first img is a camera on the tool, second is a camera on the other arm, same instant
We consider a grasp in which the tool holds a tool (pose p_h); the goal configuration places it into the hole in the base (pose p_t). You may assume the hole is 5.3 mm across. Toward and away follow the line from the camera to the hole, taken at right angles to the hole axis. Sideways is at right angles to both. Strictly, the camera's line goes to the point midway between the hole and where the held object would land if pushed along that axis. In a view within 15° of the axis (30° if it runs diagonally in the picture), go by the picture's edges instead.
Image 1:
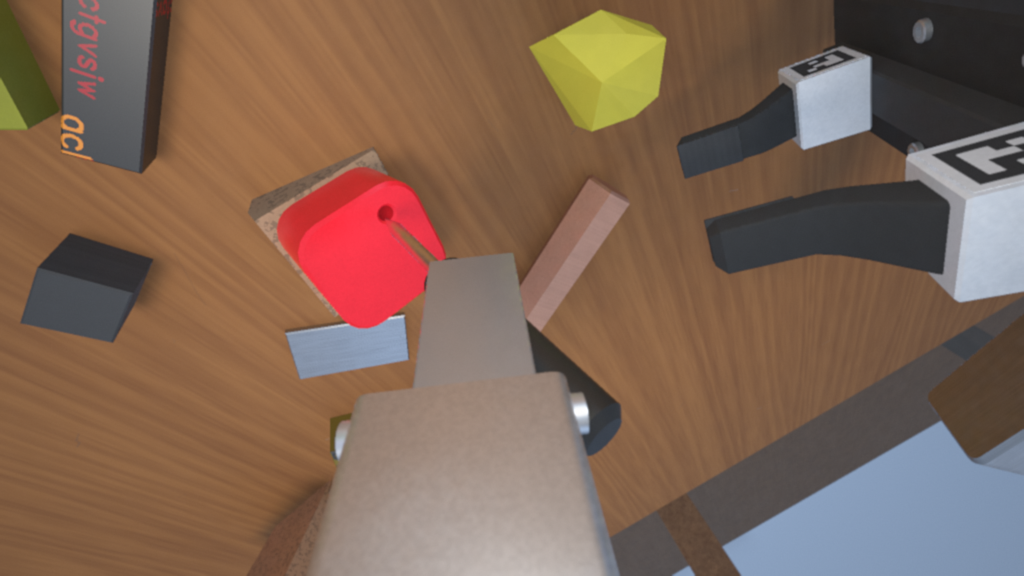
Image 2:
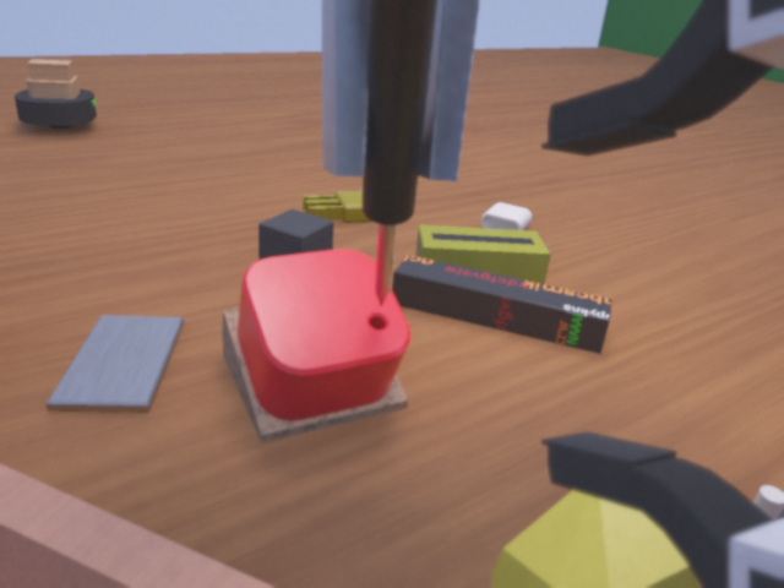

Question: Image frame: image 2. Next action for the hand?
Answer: Swing the tool's rear end 10.0° to the right, pivoting on its tip. Move the tool 1 mm to the right and 2 mm toward the viewer. Then push it straight in.
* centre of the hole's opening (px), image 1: (387, 214)
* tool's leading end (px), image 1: (386, 219)
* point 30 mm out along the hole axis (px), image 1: (433, 241)
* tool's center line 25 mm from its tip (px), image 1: (424, 257)
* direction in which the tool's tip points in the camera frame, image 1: [-0.61, -0.53, 0.60]
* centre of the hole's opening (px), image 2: (378, 321)
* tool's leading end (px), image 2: (381, 305)
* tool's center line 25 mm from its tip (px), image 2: (385, 242)
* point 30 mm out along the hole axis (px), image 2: (403, 250)
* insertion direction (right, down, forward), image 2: [-0.23, 0.65, 0.73]
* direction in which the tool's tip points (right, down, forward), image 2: [-0.06, 0.68, 0.73]
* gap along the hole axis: 4 mm
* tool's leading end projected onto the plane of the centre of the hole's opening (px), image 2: (377, 315)
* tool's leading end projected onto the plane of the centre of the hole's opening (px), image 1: (380, 215)
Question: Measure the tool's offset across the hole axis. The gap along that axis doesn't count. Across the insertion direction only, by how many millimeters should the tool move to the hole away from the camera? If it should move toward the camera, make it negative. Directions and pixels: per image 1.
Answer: +2 mm
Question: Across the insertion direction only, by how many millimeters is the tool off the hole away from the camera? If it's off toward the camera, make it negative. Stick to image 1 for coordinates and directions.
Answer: -2 mm
